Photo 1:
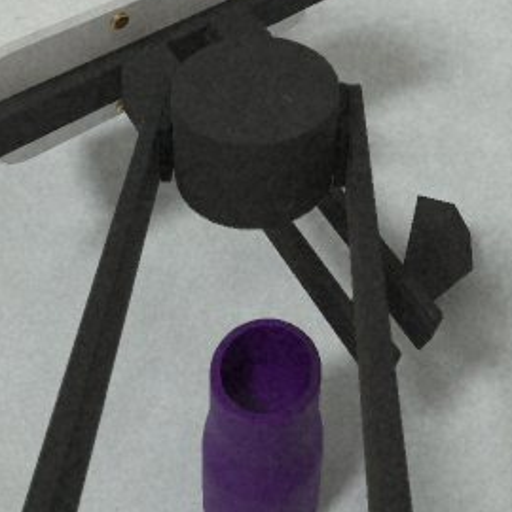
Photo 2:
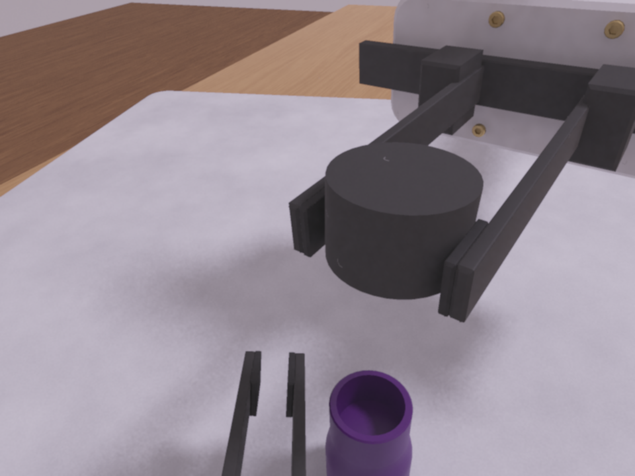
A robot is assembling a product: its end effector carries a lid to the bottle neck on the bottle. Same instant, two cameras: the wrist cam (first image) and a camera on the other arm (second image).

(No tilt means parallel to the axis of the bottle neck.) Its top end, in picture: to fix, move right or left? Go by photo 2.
left

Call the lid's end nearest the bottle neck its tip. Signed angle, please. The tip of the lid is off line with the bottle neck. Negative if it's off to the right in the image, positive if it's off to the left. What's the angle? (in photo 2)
2°

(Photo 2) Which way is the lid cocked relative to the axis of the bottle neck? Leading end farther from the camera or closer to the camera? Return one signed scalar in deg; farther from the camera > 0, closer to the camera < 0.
-1

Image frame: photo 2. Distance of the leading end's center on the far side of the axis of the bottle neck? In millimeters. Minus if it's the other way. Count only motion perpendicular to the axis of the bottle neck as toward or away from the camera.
-1

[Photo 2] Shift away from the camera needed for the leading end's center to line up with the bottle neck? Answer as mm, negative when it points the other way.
1
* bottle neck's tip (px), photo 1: [266, 367]
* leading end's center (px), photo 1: [255, 166]
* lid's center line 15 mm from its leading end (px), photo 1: [255, 102]
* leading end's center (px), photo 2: [394, 253]
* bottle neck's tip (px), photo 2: [370, 403]
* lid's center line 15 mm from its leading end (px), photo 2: [400, 191]
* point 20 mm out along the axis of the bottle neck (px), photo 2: [372, 358]
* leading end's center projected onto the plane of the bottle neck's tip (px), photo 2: [382, 408]
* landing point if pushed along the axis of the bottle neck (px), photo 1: [249, 370]

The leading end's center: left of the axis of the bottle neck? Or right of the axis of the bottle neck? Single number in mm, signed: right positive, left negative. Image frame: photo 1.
-4
